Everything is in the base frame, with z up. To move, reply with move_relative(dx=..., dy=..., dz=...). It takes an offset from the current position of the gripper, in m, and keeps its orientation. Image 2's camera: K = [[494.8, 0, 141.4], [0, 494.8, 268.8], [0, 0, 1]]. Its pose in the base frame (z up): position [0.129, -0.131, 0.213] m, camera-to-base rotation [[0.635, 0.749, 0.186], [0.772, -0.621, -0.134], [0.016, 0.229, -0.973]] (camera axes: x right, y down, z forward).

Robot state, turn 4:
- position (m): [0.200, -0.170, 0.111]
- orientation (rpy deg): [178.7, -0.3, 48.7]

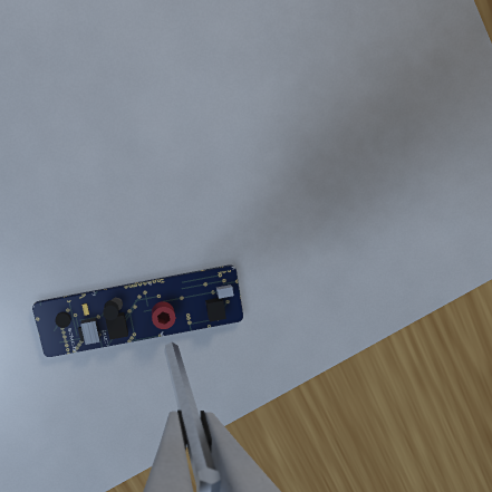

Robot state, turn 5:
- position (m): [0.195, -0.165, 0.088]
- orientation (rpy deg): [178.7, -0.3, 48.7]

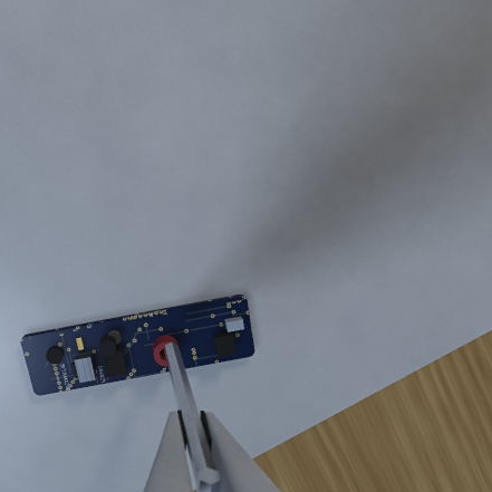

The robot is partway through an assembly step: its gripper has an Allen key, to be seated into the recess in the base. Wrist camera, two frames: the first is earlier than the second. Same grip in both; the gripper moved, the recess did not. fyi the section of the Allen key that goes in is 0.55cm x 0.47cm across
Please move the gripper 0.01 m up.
move_relative(dx=0.000, dy=0.000, dz=0.010)
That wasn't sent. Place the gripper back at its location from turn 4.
move_relative(dx=0.005, dy=-0.005, dz=0.023)
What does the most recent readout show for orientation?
[178.7, -0.3, 48.7]
